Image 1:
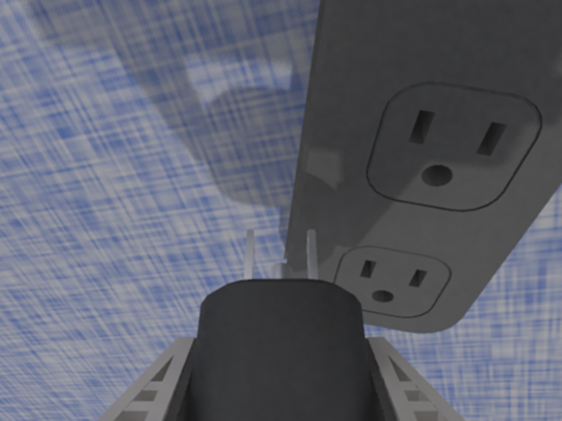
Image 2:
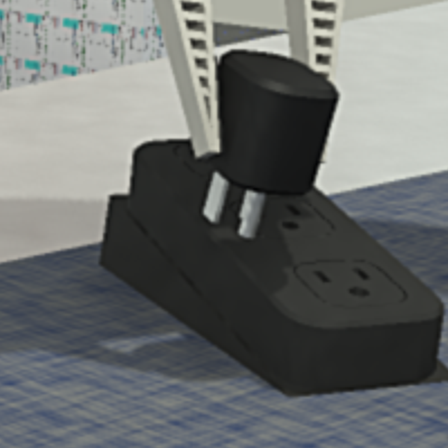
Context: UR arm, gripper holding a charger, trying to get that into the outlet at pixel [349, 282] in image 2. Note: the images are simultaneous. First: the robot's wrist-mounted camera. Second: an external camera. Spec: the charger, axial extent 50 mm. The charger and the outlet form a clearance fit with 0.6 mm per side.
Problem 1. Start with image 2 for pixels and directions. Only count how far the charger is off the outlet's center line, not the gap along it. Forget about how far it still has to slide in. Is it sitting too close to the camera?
No
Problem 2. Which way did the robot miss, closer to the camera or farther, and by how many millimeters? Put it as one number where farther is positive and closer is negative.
+4.1 mm
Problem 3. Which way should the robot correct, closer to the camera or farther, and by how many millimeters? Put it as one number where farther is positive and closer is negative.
-4.1 mm
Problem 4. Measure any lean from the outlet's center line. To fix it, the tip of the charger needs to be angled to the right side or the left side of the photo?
It needs to be angled to the right side.
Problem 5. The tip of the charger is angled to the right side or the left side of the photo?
It is angled to the left side.
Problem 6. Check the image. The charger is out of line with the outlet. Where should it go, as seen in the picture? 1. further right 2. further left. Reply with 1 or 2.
1
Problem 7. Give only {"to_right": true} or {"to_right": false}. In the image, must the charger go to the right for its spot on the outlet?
{"to_right": true}
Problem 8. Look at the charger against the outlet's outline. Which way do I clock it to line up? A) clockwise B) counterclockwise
A
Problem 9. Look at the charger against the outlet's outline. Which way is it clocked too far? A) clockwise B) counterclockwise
B
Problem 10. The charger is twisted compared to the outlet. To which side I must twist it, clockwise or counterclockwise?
Clockwise
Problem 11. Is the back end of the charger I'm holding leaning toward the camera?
No.
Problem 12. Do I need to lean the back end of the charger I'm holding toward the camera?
Yes.
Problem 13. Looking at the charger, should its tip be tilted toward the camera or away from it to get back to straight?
away
